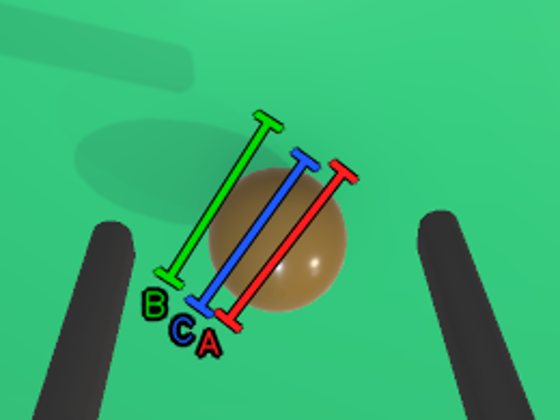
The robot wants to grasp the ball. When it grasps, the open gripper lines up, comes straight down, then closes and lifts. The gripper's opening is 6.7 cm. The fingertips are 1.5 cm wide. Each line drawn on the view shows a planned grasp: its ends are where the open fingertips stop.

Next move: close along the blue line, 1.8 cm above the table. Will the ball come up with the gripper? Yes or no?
Yes
